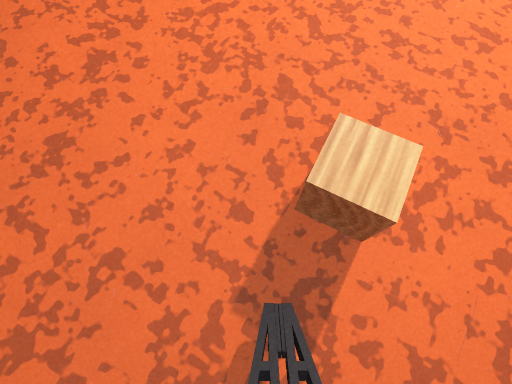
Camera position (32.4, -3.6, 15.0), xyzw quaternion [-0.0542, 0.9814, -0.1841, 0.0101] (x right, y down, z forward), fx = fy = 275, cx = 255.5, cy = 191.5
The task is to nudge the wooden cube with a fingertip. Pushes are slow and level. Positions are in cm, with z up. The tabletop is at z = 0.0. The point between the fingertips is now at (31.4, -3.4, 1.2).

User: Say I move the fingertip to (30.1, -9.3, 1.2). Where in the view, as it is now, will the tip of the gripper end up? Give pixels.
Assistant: (310, 190)

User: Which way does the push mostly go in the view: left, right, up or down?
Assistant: up

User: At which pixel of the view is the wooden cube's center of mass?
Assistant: (351, 181)

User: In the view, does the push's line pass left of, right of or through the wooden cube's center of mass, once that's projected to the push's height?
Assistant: Left of it

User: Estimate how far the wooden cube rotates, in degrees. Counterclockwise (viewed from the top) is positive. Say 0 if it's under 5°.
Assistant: -18
